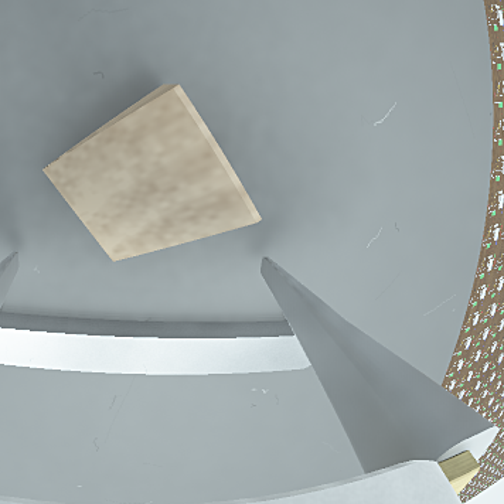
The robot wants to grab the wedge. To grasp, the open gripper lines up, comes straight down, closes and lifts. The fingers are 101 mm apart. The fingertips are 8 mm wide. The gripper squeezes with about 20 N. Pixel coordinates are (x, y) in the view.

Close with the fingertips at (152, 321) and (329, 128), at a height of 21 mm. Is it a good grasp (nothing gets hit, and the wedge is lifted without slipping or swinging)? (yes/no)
no
